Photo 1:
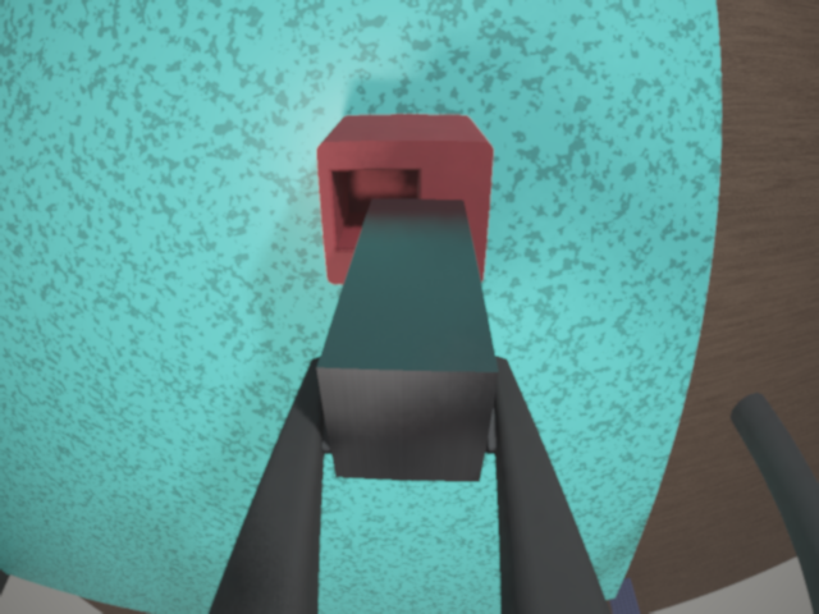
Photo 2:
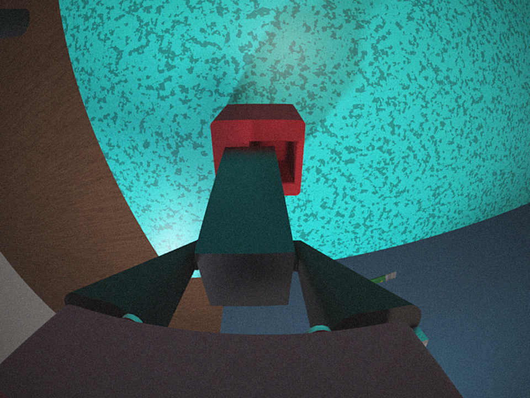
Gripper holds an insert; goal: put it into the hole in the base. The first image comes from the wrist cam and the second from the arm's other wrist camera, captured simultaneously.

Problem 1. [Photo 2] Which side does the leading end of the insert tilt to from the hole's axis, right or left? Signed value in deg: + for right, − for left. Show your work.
Leading end at (250, 168)
50 mm back along its center line: (248, 206)
If it were straight, that would be at (245, 205)
The difference has a component of 3.2 px right
At about 1.72 px/mm, that's 3.2 / 1.72 = 1.9 mm
Its rear end leans asin(1.9 / 50) = 2° that way, so its leading end points left
Answer: -2
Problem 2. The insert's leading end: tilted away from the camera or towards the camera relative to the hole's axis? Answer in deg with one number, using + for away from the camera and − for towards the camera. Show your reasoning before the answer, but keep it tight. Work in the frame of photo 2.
If it were straight, the insert would be seen about 26° from end-on
It's seen about 26° from end-on
Its rear end leans 26 - 26 = 0°
Answer: 0
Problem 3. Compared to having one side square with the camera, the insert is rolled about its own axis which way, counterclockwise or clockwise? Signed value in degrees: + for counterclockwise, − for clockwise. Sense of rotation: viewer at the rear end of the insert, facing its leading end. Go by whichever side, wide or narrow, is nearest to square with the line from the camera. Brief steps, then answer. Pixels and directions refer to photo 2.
Across its leading end, its midline runs from (226, 169) to (274, 168)
Square to the camera, that would run from (226, 167) to (273, 169)
So it's rolled about 4° counterclockwise
Answer: +4
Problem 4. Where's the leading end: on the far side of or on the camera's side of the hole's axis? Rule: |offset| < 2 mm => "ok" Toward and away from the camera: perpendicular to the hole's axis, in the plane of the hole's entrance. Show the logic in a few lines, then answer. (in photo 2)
Photo 2: leading end at (250, 168), hole at (273, 163)
Photo 1: leading end at (417, 240), hole at (376, 211)
Let g be the gap along the axis, d the offset away from photo 2's camera, and s the offset to the right in photo 2
s ≈ -18.5 mm
In photo 2 it looks 2.9 mm out along the axis: 0.41 g + 0.91 d + 0.1 s = 2.9
In photo 1 it looks 8.6 mm out along the axis: 0.36 g - 0.92 d + 0.16 s = 8.6
Solving: g = 21.1 mm, d = -4.3 mm
Answer: Camera's side
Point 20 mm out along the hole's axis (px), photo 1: (372, 228)
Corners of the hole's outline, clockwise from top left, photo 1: (330, 171), (419, 170), (418, 250), (336, 250)
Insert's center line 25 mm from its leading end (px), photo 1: (416, 268)
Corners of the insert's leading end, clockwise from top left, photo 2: (224, 147), (274, 146), (273, 188), (228, 189)
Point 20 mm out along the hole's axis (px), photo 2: (274, 173)
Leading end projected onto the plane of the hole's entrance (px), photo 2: (251, 157)
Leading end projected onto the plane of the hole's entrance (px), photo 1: (416, 221)
